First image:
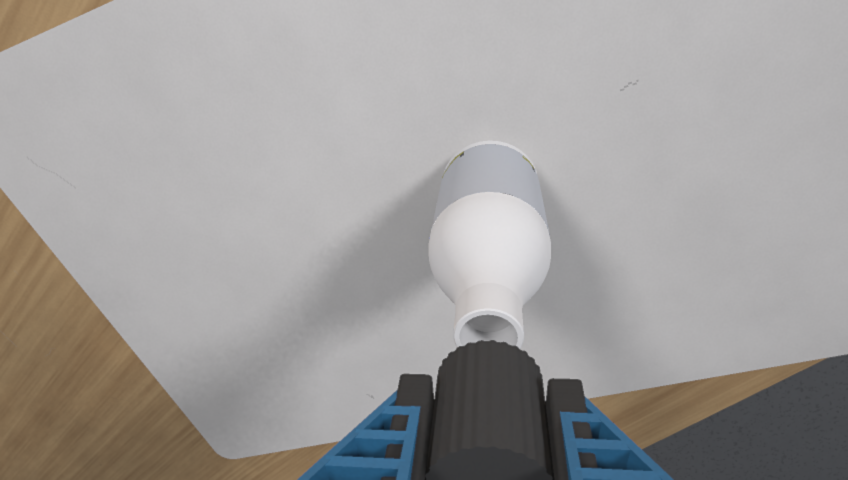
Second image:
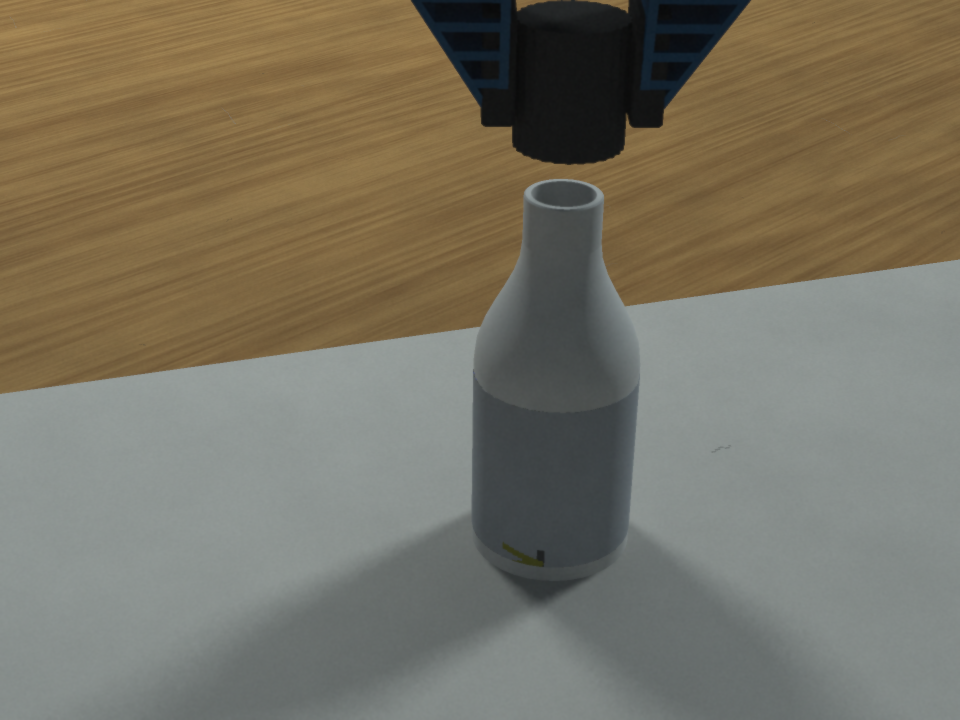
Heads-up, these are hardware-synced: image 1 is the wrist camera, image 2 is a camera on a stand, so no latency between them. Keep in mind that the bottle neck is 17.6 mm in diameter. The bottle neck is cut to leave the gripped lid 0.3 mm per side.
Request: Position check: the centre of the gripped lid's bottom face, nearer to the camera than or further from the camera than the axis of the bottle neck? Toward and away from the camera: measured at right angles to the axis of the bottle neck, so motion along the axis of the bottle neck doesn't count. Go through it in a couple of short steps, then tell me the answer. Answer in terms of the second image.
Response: The second image: leading end at [568, 143], bottle neck at [563, 193]
The first image: leading end at [489, 380], bottle neck at [488, 337]
Let g be the gap along the axis, d the offset away from the second image's camera, and s the offset to the right in the second image
s ≈ 0.4 mm
In the second image it looks 10.6 mm out along the axis: 0.92 g + 0.39 d = 10.6
In the first image it looks 9.6 mm out along the axis: 0.65 g - 0.76 d + 0.06 s = 9.6
Solving: g = 12.4 mm, d = -2.0 mm
Answer: nearer
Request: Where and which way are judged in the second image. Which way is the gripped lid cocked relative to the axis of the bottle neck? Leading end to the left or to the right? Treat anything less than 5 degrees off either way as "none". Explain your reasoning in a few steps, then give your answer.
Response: Leading end at [568, 143]
20 mm back along its center line: [572, 52]
If it were straight, that would be at [572, 52]
The difference has a component of 0.0 px to the left
At about 4.86 px/mm, that's 0.0 / 4.86 = 0.0 mm
Its tail end leans asin(0.0 / 20) = 0° that way
Answer: none
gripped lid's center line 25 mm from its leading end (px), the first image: [488, 478]
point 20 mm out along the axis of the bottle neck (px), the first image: [487, 399]
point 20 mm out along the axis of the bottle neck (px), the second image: [567, 106]
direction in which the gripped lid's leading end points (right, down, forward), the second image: [-0.01, 0.87, 0.49]
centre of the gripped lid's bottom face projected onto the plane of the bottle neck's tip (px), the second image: [565, 197]
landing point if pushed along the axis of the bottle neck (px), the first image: [489, 343]
